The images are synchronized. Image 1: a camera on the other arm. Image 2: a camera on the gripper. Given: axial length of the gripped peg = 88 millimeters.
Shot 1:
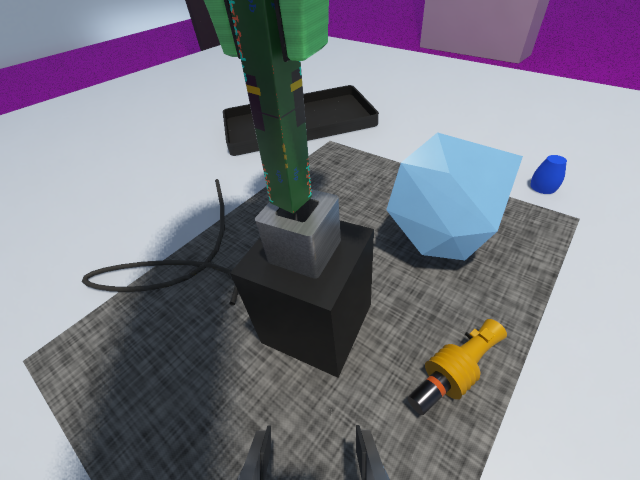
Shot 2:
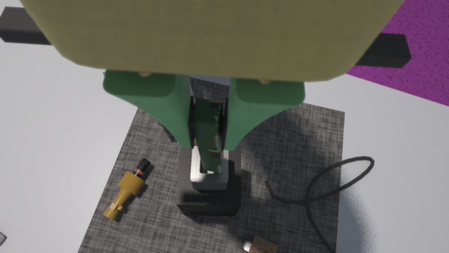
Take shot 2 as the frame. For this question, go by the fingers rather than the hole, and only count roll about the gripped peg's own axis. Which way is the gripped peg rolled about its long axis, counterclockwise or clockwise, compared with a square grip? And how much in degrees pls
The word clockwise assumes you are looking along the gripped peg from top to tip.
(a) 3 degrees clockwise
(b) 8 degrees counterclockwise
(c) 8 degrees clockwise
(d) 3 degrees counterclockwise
c
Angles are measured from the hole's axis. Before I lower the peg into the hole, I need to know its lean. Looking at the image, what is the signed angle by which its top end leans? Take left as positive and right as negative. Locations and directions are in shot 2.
2°
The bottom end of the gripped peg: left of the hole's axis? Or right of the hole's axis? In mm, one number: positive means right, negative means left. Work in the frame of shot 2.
2.9
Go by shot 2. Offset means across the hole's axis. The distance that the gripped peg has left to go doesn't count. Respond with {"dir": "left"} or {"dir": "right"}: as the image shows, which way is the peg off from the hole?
{"dir": "right"}
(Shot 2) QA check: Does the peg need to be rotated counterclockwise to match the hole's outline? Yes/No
Yes
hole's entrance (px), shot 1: [297, 207]
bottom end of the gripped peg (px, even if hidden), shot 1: [291, 201]
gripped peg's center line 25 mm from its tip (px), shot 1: [284, 150]
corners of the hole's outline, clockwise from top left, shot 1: [291, 194], [319, 201], [304, 222], [274, 214]
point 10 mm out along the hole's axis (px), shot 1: [294, 189]
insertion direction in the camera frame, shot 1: [0.09, 0.70, 0.71]
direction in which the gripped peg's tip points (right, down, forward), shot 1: [0.05, 0.69, 0.72]
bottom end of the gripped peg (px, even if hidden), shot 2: [213, 163]
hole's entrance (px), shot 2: [209, 163]
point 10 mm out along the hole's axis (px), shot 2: [209, 159]
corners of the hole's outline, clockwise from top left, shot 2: [200, 154], [219, 155], [219, 173], [199, 172]
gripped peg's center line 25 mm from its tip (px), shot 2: [212, 152]
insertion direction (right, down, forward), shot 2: [-0.04, 0.41, 0.91]
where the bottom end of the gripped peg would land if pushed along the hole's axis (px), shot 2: [213, 164]
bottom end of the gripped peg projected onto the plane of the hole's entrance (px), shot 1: [292, 205]
